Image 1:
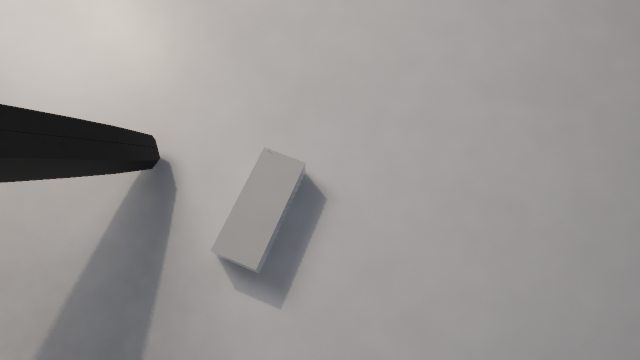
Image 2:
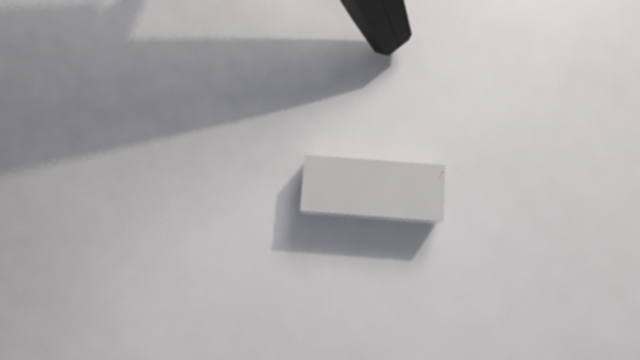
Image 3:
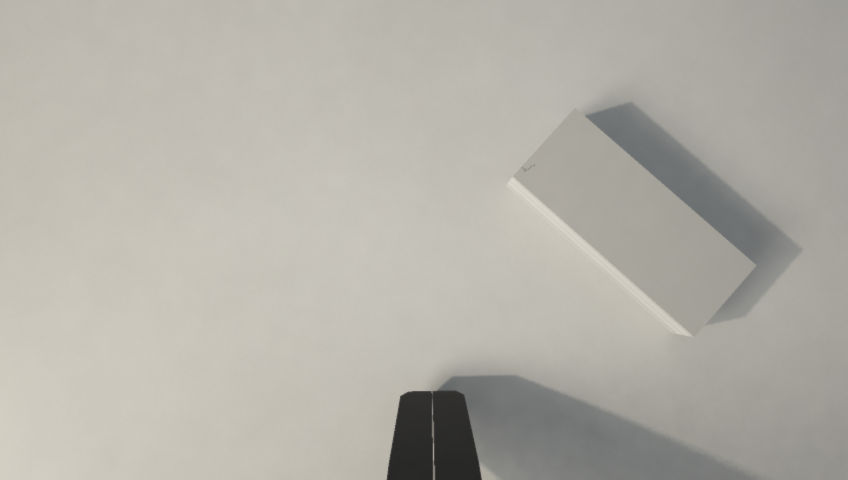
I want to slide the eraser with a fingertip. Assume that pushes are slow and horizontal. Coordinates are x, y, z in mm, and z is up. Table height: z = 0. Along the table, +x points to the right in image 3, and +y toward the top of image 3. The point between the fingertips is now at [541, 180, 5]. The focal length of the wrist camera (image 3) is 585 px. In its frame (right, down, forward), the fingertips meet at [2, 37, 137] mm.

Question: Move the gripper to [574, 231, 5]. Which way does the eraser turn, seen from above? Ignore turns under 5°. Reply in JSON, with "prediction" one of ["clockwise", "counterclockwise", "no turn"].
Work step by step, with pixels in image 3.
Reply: The push goes from [432, 397] to [569, 182].
In image 3, it goes mostly up.
The center of mass is at [625, 223].
The push's line passes left of the center of mass.
Pushing up, left of the center of mass, turns it clockwise.
Answer: {"prediction": "clockwise"}
